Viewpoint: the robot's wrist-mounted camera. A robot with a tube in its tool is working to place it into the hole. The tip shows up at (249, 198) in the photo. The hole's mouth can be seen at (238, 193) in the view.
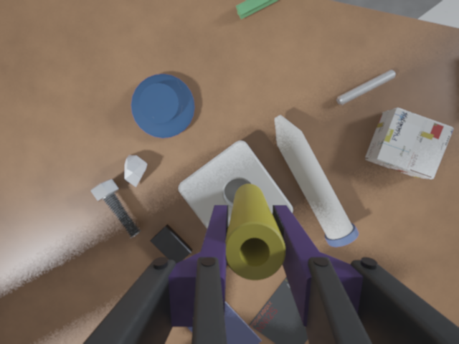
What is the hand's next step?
Swing the tube's back end 3° to the right, pivoting on its tip. Move the tube 8.6 mm to the left and 2.5 mm toward the top of the picture. Then push it straight in.
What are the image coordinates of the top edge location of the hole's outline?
(238, 178)
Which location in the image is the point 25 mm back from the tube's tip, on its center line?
(249, 205)
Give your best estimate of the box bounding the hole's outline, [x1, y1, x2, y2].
[223, 178, 252, 207]
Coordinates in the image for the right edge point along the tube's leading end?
(263, 198)
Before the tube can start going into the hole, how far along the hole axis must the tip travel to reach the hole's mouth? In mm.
Hard to tell from nearly end-on: about 0 to 11 mm. A look from the side would settle it.
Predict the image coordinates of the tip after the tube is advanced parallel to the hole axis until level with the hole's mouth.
(248, 196)
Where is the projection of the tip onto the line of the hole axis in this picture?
(238, 194)
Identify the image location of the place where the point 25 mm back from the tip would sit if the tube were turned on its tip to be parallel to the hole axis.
(251, 204)
